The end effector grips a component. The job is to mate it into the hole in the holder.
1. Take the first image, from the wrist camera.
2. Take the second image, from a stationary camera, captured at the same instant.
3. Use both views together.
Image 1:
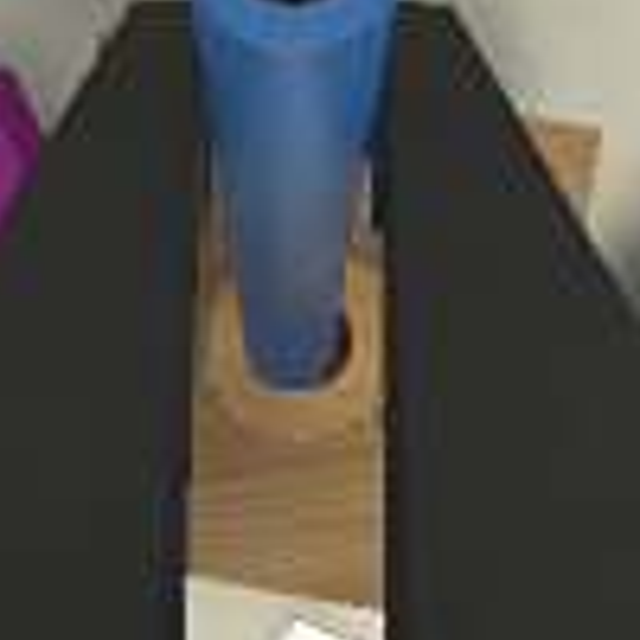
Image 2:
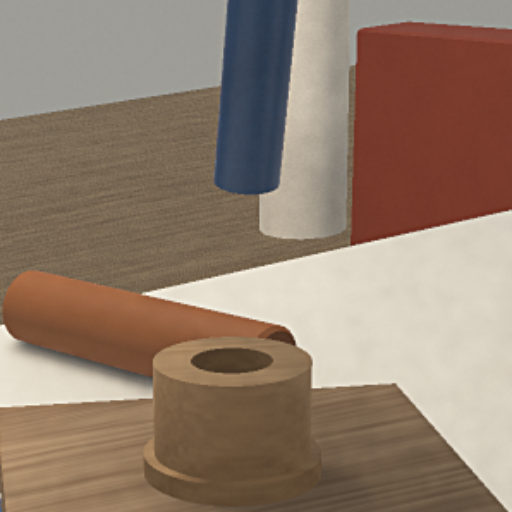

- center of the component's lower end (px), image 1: (288, 349)
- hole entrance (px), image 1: (304, 341)
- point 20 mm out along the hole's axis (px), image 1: (306, 346)
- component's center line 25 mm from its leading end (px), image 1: (288, 316)
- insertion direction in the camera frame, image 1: [0.02, 0.22, 0.98]
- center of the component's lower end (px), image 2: (246, 182)
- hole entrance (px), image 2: (231, 360)
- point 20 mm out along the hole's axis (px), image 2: (231, 252)
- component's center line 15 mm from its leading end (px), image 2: (253, 98)
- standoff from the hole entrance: 32.3 mm
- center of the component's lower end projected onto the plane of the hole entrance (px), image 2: (245, 358)
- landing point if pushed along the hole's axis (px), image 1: (287, 340)
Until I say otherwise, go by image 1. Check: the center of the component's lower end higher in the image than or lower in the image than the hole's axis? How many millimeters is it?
0.1 mm higher
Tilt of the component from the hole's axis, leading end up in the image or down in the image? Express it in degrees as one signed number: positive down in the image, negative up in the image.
11
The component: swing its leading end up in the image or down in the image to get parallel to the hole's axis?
up
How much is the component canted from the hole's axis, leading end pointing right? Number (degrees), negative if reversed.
0
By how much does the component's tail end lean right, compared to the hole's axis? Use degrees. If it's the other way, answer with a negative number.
0
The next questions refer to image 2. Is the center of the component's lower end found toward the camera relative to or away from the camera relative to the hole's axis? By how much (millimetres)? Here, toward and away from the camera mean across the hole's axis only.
0.9 mm away
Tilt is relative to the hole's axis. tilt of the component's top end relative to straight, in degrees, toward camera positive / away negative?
+10°
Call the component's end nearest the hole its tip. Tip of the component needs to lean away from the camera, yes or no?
No
